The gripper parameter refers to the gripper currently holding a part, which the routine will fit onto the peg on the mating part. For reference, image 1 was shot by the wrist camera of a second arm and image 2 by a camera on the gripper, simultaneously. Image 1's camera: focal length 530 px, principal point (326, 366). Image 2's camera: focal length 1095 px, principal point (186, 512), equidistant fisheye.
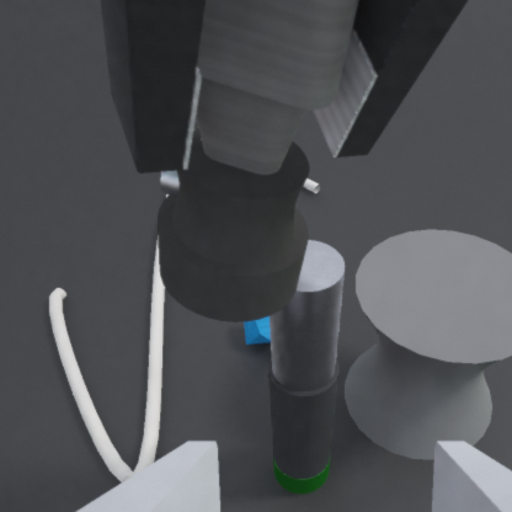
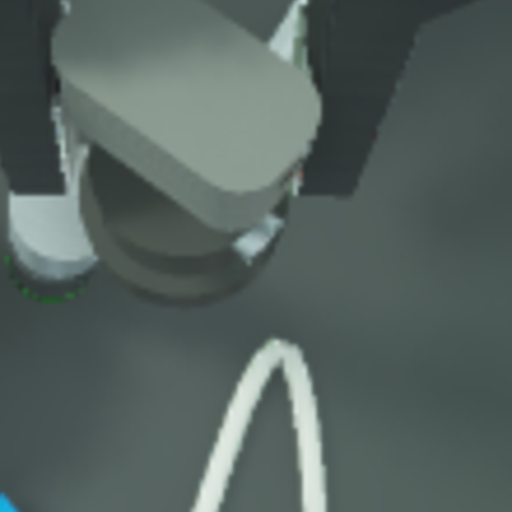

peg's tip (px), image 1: (305, 264)
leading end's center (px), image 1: (230, 271)
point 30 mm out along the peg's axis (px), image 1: (308, 129)
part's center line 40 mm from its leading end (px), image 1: (251, 70)
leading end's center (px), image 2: (183, 213)
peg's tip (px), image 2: (68, 202)
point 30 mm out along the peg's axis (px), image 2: (79, 165)
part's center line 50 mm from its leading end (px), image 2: (184, 99)
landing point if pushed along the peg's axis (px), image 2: (181, 215)
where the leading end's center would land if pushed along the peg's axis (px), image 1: (231, 280)
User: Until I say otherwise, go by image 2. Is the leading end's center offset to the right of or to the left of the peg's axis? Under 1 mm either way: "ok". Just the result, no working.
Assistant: right
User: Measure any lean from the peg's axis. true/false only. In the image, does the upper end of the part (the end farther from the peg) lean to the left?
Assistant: true
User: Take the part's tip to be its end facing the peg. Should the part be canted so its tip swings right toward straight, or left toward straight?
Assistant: Left
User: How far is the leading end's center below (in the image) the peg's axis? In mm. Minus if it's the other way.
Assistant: 1.8
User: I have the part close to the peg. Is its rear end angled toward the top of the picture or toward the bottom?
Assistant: Top
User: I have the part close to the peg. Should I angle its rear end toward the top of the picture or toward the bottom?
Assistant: Bottom
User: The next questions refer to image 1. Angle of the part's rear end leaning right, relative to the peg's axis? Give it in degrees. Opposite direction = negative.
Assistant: 9.7
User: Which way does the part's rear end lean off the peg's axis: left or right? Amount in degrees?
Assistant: right, 9.7°
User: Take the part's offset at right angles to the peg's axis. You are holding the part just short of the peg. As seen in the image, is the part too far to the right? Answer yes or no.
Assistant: No
